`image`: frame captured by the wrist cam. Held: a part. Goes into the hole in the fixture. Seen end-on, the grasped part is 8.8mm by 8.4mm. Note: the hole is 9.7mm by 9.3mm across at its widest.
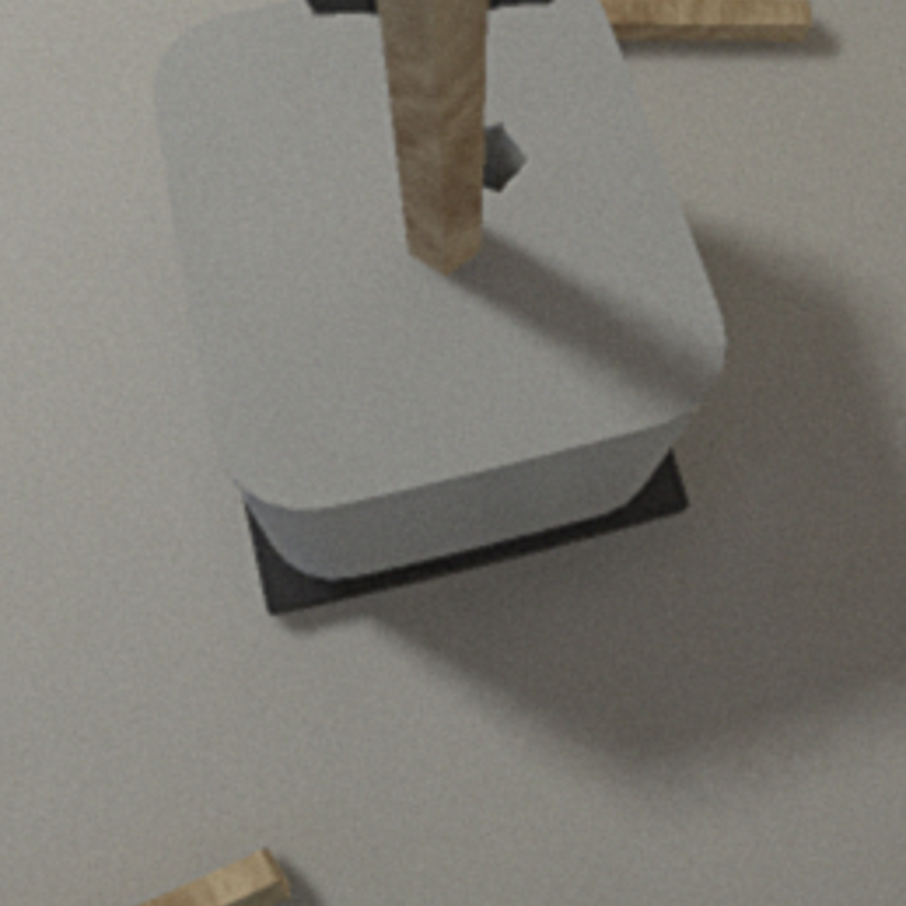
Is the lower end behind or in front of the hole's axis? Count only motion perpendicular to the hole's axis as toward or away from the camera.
in front

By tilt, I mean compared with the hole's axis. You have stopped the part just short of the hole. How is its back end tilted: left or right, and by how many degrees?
Left, 2°

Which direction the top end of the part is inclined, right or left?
It is inclined to the left.

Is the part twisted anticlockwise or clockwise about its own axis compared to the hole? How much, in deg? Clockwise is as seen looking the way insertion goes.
12 deg clockwise

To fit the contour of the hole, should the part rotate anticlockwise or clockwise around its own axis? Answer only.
anticlockwise

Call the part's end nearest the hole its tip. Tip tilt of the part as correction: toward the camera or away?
As correction, the tip should be tilted 3° toward the camera.

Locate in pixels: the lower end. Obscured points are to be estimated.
(444, 242)

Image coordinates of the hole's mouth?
(488, 157)

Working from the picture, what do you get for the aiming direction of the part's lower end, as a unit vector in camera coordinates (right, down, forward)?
[0.05, 0.41, 0.91]

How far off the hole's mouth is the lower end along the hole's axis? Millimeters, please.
0.4 mm

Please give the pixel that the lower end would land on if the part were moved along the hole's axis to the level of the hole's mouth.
(444, 243)
